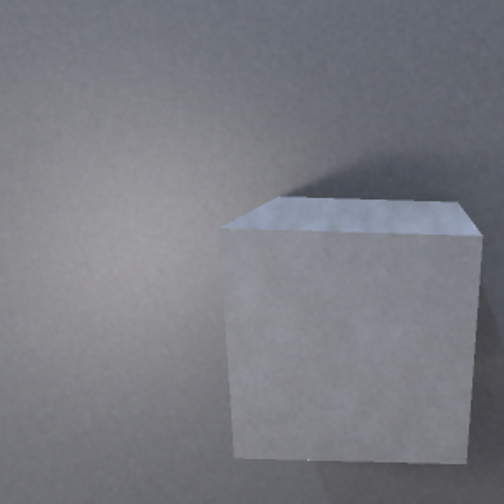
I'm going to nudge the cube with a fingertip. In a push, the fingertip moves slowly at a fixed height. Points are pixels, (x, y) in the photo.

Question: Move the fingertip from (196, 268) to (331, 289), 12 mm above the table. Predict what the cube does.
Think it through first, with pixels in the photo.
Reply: In the photo, it goes mostly right.
The center of mass is at (360, 313). Projected to the push's height, it's at (364, 297).
The push's line passes through the center of mass.
Pushing right, through the center of mass, slides it with almost no turn.
Answer: It slides along with almost no turn.
